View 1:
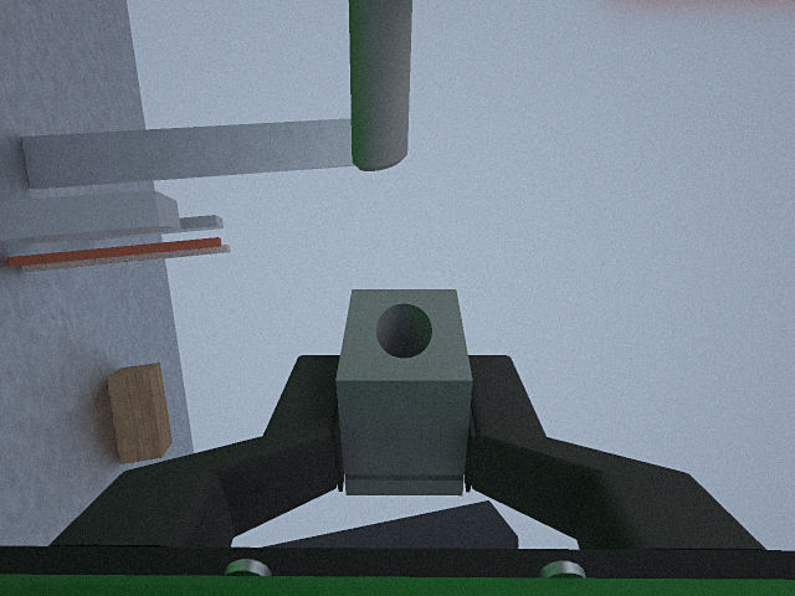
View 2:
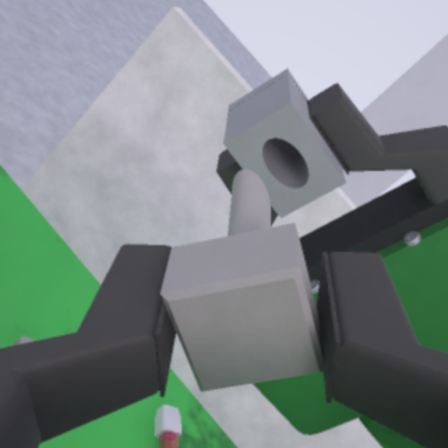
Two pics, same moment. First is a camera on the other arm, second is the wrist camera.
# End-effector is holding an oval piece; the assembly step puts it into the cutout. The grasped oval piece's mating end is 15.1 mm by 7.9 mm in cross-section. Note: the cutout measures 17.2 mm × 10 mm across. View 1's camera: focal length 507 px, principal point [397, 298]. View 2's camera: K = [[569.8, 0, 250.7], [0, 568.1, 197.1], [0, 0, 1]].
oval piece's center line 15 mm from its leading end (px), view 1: [381, 63]
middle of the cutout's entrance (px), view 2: [285, 163]
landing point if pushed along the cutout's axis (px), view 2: [253, 144]
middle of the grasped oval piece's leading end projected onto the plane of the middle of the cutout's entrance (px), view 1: [384, 300]
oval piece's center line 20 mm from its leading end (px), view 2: [249, 246]

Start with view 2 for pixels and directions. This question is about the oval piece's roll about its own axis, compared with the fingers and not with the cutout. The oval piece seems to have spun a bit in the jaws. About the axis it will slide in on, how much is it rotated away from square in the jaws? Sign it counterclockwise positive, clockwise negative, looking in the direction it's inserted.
16°

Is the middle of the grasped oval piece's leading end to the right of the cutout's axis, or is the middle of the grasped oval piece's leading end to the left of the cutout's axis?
left

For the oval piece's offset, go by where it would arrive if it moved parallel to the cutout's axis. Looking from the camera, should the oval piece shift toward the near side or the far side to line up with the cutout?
Far side

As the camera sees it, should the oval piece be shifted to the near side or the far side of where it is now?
the far side
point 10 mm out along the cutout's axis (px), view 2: [287, 182]
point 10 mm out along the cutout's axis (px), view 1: [404, 279]
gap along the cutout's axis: 2.71 cm

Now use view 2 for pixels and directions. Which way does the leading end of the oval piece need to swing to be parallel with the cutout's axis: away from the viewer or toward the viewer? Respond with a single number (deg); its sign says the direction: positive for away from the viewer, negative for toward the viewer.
-3
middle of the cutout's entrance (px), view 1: [404, 328]
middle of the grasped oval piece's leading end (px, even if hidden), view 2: [251, 197]

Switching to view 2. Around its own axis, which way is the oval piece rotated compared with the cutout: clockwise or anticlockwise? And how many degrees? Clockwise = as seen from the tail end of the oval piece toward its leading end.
clockwise, 20 degrees

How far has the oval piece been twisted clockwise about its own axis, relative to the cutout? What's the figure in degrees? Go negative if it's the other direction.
20
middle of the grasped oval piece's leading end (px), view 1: [380, 162]

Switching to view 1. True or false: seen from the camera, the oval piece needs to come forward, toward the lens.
True

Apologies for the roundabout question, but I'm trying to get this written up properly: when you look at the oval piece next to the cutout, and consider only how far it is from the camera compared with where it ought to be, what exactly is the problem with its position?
It's too far from the camera
